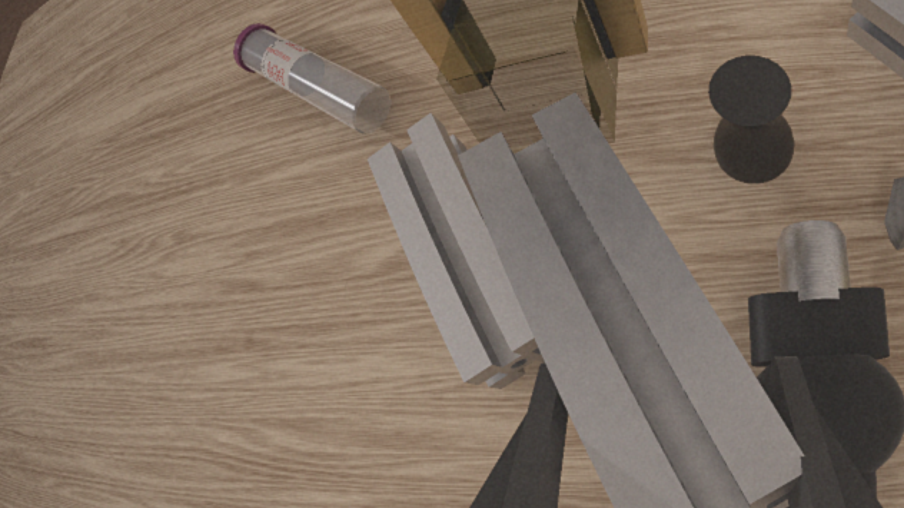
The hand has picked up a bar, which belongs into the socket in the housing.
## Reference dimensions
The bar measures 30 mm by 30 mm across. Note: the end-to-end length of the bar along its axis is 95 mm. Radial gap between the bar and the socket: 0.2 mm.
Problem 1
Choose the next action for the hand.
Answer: Swing the bar's tail end 23.9 degrees left and 10.3 degrees away from the camera, pivoting on its leading end. Turn it 2.4 degrees counterclockwise, as seen from its tail end. Move the bar 4.2 mm left and 5.8 mm away from the camera. Then push it straight in.

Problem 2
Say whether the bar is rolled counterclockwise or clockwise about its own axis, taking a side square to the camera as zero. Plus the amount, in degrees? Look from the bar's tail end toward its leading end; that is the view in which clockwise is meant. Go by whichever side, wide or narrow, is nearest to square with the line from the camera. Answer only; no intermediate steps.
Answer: Counterclockwise, 0.6 degrees

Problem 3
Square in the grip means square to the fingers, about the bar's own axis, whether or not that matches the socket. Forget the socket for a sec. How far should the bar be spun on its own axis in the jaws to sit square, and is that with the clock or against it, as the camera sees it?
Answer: 10.0 degrees with the clock

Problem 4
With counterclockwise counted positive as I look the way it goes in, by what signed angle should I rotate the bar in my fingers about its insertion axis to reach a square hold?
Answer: -10.0°
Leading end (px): (537, 163)
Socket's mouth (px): (528, 110)
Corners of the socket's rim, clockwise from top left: (454, 85), (563, 58), (599, 136), (500, 156)
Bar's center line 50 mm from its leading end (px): (623, 325)
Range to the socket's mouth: 17.8 cm
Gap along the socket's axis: 22.6 mm
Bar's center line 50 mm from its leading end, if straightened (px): (518, 355)
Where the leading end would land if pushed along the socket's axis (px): (546, 97)
